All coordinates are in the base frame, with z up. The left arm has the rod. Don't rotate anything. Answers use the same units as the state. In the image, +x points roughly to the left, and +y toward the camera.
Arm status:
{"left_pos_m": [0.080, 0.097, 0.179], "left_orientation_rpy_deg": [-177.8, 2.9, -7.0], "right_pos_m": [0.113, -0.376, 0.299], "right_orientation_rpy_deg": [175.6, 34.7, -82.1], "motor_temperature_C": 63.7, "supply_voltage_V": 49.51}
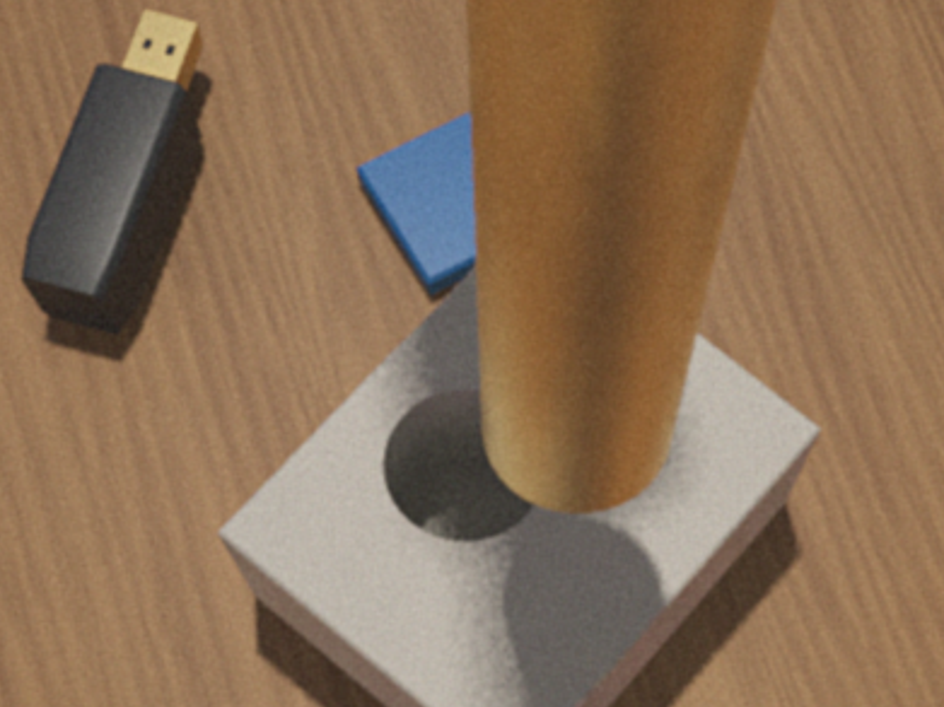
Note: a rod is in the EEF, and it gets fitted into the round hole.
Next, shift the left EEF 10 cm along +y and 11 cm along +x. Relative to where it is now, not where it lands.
[0.110, 0.100, 0.000]
